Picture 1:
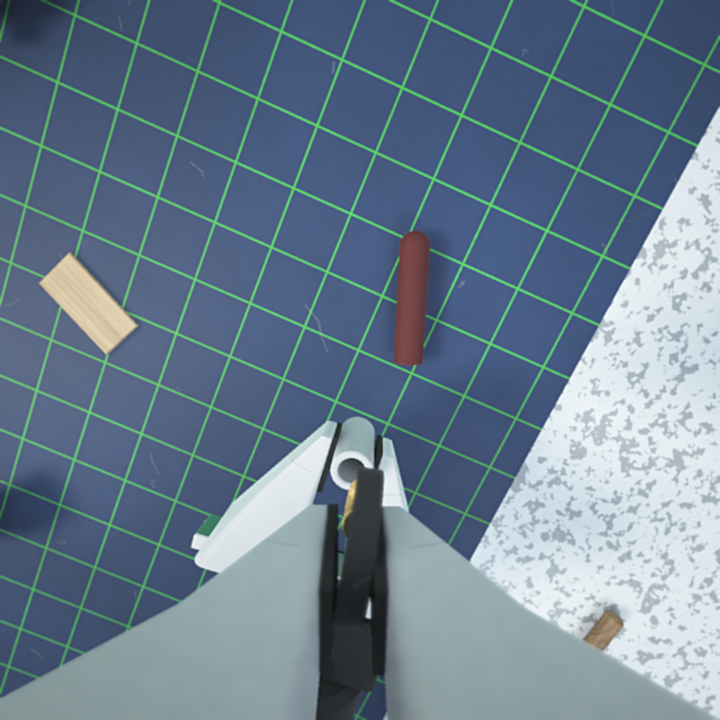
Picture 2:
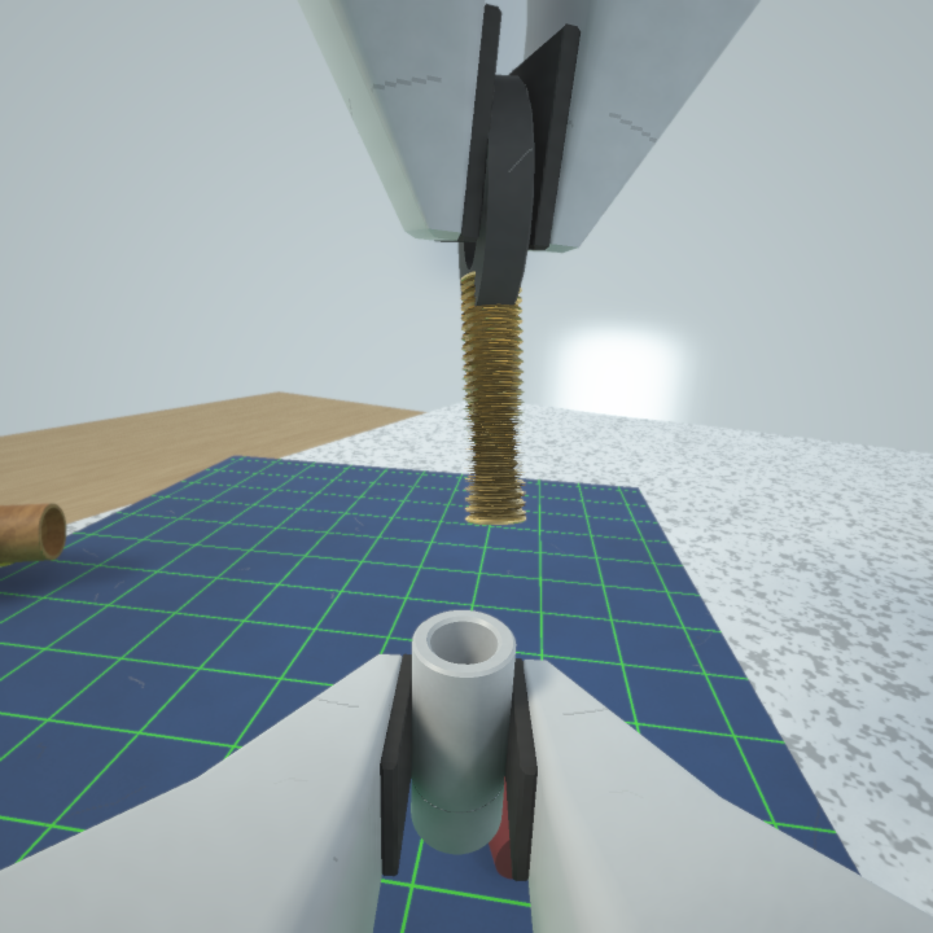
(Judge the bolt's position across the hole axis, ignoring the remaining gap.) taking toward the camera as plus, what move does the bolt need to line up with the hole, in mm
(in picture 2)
+3.5 mm
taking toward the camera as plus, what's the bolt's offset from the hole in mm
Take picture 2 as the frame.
-3.5 mm
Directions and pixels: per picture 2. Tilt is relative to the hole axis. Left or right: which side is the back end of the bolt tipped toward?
Left
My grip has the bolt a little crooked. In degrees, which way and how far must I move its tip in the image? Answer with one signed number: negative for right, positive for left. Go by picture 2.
4°
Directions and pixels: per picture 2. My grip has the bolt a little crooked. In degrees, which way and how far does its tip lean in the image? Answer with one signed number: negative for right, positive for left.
-4°
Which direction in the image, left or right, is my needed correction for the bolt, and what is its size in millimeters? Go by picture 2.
Left, 3.3 mm
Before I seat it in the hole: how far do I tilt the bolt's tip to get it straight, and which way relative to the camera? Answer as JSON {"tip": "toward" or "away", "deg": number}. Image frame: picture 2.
{"tip": "away", "deg": 17}
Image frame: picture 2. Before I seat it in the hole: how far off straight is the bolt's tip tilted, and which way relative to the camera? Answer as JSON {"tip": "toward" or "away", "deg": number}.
{"tip": "toward", "deg": 17}
